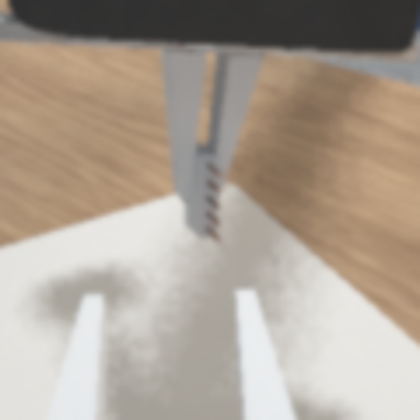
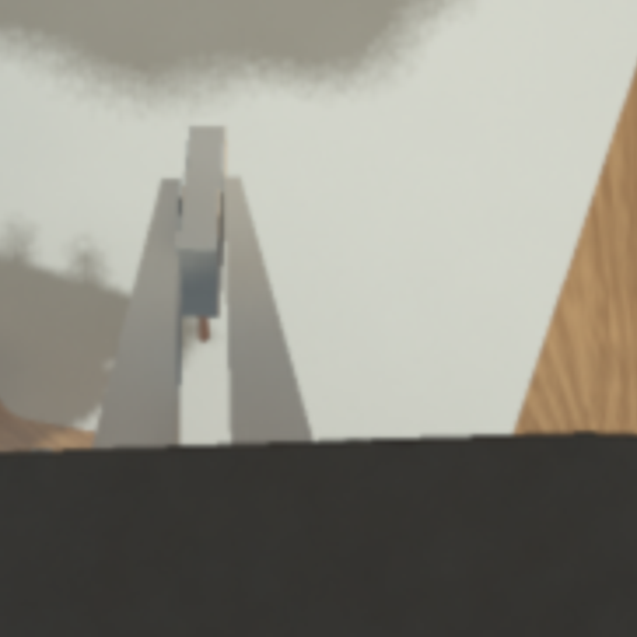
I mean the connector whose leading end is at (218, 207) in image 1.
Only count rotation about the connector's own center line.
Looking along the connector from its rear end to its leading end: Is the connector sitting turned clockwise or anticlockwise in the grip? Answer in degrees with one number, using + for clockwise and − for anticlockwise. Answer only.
4
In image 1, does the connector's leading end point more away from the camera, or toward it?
toward
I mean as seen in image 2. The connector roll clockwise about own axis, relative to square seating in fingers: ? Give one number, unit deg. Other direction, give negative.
4
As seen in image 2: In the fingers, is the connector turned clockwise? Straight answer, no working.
yes
